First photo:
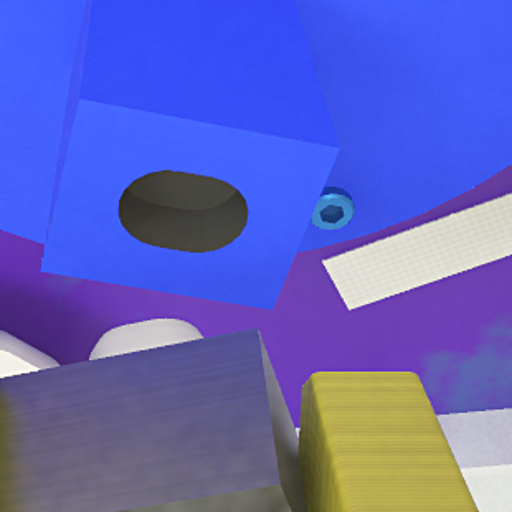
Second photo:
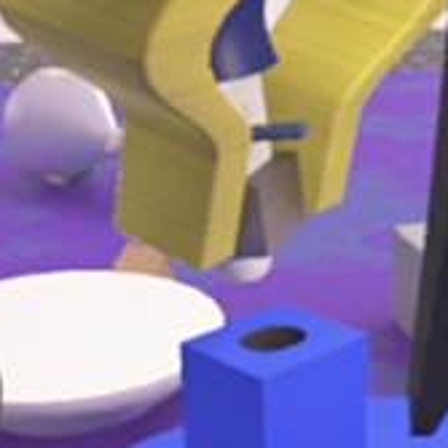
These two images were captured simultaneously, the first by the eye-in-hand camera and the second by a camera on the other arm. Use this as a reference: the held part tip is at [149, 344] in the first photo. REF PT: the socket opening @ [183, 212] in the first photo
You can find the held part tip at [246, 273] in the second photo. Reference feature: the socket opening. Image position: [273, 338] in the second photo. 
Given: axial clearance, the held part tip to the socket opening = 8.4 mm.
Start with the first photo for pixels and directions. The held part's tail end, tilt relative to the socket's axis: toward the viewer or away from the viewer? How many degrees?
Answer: Away, 7 deg
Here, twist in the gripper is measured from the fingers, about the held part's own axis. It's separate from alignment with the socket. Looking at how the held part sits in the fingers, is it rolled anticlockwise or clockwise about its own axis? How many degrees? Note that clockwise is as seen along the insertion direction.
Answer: Anticlockwise, 16 deg
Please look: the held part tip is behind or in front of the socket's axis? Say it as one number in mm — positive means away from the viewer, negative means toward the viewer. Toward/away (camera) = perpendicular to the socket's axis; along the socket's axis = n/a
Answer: +7
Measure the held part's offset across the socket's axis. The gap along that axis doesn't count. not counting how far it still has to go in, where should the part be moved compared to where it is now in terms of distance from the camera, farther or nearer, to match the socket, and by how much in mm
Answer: nearer, 7 mm
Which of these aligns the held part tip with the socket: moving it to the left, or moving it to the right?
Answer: Right
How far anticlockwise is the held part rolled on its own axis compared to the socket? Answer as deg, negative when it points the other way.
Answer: +29
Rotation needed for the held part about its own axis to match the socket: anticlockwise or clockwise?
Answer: Clockwise
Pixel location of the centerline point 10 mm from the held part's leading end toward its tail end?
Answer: [153, 466]
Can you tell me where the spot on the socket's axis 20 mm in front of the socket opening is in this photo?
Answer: [192, 415]
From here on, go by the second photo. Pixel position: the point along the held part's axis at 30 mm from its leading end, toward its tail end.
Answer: [215, 78]
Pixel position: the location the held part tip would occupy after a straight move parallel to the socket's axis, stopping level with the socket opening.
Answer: [248, 323]
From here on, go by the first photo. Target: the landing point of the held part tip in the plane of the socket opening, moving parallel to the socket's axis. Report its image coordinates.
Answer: [150, 269]
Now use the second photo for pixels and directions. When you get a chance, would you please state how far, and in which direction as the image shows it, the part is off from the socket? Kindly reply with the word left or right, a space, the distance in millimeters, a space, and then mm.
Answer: left 4 mm
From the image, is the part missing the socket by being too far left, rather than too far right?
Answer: Yes
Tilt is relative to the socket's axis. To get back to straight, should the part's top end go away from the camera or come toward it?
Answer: Toward
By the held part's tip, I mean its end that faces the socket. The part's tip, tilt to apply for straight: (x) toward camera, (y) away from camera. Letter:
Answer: y
